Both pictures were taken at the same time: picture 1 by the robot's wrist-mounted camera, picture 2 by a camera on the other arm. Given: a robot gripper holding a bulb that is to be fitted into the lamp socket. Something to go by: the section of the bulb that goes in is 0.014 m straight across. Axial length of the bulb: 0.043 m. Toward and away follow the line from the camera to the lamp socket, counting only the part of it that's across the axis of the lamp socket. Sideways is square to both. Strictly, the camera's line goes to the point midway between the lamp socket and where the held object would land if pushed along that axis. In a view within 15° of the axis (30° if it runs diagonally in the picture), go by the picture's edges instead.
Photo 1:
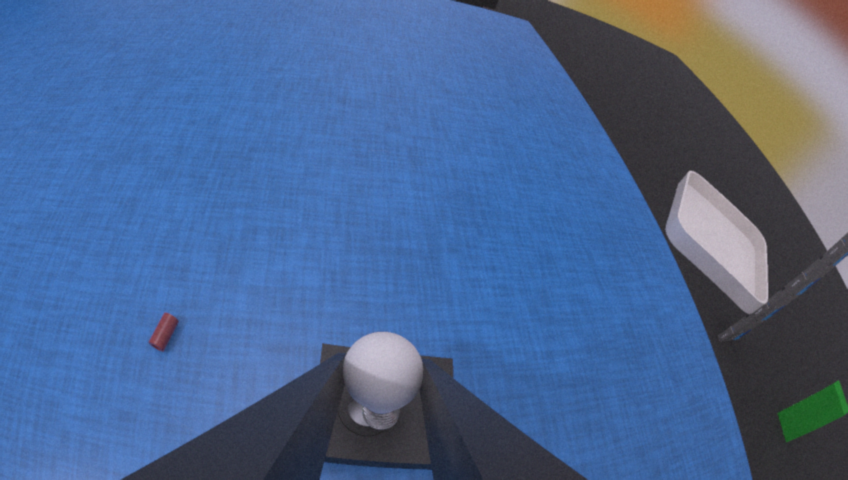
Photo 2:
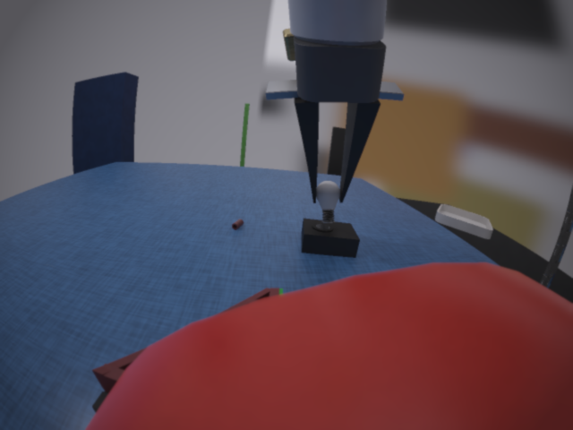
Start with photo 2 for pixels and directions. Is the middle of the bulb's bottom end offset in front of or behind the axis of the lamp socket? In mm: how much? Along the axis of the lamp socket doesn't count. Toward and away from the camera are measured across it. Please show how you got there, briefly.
Photo 2: leading end at (328, 222), lamp socket at (322, 226)
Photo 1: leading end at (380, 414), lamp socket at (366, 407)
Let g be the gap along the axis, d the offset away from photo 2's camera, and s the offset to the right in photo 2
s ≈ 5.0 mm
In photo 2 it looks 5.5 mm out along the axis: 0.94 g + 0.35 d = 5.5
In photo 1 it looks 0.3 mm out along the axis: 0.28 g + 0.93 d + 0.25 s = 0.3
Solving: g = 7.0 mm, d = -3.1 mm
=> In front, 3.1 mm
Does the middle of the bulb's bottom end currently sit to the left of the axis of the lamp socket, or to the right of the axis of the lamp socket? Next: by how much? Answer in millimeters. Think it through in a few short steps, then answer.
Leading end at (328, 222), lamp socket at (322, 226)
Gap along the axis ≈ 7.1 mm
Pushed straight in, it lands at (327, 228)
Its miss has a component of 4.8 px to the right
Scale that way ≈ 0.95 px/mm
Offset = 4.8 / 0.95 = 5.1 mm
=> Right, 5.1 mm
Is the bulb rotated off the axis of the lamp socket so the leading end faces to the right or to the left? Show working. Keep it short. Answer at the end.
Leading end at (328, 222)
30 mm back along its center line: (327, 193)
If it were straight, that would be at (332, 194)
The difference has a component of 5.2 px to the left
At about 0.98 px/mm, that's 5.2 / 0.98 = 5.3 mm
Its upper end leans asin(5.3 / 30) = 10° that way, so its leading end points to the right
=> Right
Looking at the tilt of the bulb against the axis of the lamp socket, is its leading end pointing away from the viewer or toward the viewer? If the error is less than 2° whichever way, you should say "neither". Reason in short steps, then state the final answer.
If it were straight, the bulb would be seen about 71° from end-on
It's seen about 83° from end-on
Its upper end leans 83 - 71 = 12° away from the viewer, so its leading end points toward the viewer
=> Toward
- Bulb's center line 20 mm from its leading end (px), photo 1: (382, 387)
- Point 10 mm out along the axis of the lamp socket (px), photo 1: (370, 401)
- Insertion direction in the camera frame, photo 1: [-0.26, 0.60, 0.76]
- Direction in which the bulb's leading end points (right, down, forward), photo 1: [-0.11, 0.78, 0.61]
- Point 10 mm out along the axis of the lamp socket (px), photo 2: (324, 217)
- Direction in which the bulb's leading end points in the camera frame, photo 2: [0.03, 1.00, 0.09]
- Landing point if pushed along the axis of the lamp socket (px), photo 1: (377, 418)
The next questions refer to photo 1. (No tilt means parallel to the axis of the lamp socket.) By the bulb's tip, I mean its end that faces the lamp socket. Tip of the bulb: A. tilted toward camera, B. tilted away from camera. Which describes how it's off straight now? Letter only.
A
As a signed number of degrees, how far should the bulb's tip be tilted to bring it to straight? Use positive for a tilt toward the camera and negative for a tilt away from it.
-8°
